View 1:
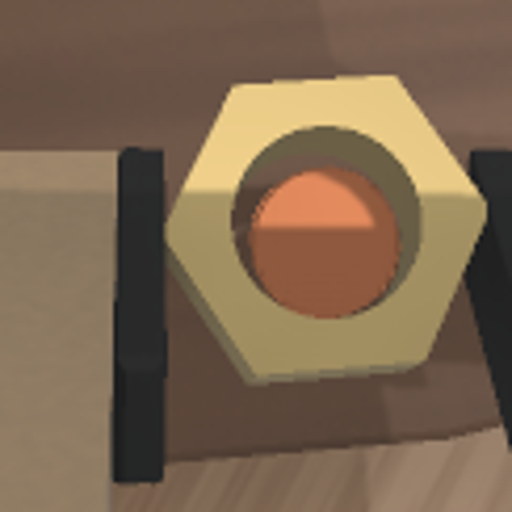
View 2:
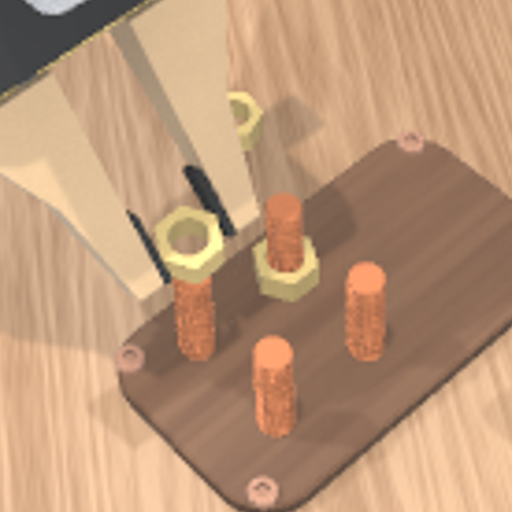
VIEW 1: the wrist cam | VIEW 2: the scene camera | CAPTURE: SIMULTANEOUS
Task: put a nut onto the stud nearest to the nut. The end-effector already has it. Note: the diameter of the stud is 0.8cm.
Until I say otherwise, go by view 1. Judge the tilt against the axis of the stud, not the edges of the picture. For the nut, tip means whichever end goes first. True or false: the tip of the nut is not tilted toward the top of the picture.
True
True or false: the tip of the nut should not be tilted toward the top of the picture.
False
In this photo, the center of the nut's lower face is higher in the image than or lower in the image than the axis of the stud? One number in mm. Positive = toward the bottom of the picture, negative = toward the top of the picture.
+0.3
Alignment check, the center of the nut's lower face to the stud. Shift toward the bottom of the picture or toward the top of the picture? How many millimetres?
up, 0.3 mm
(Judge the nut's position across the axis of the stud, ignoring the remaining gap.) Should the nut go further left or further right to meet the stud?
right
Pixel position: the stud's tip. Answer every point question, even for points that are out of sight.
(325, 241)
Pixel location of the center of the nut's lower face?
(312, 241)
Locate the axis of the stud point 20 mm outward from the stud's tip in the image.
(327, 221)
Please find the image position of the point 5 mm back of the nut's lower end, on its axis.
(323, 226)
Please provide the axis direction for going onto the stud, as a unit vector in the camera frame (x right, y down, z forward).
[0.02, 0.22, 0.98]
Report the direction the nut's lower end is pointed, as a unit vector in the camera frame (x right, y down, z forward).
[-0.08, 0.31, 0.95]
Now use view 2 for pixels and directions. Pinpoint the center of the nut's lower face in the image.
(191, 253)
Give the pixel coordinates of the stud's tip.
(191, 276)
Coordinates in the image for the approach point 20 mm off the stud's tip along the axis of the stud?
(186, 217)
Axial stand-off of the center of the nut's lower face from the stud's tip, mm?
7.2 mm
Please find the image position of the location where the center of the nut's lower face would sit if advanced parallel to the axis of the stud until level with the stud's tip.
(192, 274)
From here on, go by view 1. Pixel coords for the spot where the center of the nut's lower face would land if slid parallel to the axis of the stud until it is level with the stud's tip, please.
(313, 247)
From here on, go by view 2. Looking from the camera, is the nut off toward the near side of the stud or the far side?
Far side
